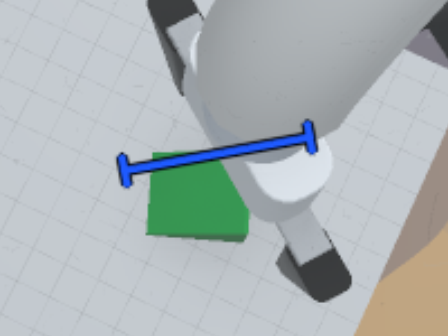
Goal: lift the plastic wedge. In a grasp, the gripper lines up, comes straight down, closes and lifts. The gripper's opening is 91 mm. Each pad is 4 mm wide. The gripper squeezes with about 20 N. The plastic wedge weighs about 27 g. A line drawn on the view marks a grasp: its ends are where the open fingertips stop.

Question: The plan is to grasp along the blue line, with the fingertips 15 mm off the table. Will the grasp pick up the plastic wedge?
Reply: No.
